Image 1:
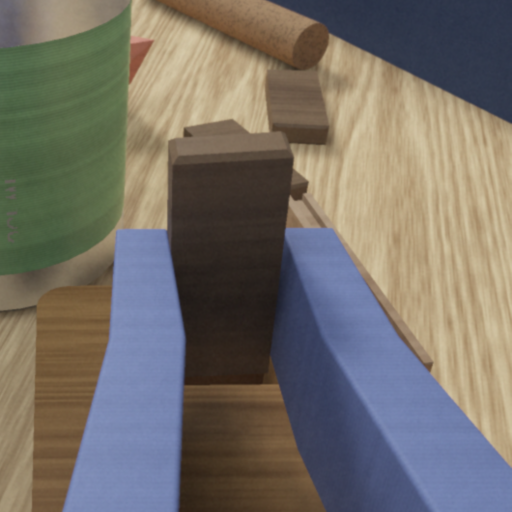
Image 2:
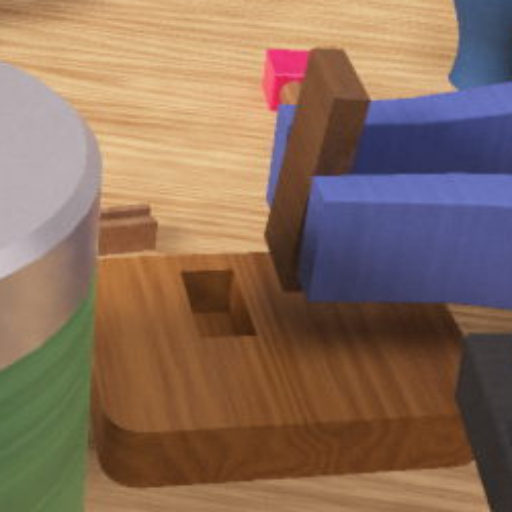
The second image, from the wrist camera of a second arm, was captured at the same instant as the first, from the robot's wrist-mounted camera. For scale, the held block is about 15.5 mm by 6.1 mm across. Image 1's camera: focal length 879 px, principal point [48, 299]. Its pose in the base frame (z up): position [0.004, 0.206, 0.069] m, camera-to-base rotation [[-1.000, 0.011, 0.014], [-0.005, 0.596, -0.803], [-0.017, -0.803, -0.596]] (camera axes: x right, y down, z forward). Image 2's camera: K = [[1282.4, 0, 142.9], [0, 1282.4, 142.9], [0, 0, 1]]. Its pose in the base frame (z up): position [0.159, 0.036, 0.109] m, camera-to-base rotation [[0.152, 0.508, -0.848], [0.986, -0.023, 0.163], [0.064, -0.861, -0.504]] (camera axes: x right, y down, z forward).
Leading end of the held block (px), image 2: [288, 266]
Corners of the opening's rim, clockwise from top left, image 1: [159, 346], [268, 345], [280, 384], [165, 385]
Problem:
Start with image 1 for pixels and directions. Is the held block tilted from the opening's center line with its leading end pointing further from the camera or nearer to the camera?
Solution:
Further
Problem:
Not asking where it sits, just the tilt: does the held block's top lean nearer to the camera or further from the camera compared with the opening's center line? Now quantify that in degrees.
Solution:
5° nearer
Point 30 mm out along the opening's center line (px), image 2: [233, 163]
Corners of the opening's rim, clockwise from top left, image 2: [179, 271], [233, 269], [257, 335], [199, 338]
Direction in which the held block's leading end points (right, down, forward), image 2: [-0.15, 0.83, 0.54]
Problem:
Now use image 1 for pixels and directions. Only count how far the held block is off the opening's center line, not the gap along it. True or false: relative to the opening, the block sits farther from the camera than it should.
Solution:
False
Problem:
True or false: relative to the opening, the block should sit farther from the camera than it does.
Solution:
True
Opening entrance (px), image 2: [217, 302]
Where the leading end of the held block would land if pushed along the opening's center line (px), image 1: [209, 410]
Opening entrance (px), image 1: [218, 365]
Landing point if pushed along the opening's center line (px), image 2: [281, 310]
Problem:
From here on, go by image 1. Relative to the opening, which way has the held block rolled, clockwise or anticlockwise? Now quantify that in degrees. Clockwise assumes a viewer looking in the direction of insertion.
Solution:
1° clockwise
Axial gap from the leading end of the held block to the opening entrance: 10 mm
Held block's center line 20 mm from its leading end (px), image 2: [312, 175]
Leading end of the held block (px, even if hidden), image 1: [215, 365]
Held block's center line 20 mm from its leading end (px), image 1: [221, 268]
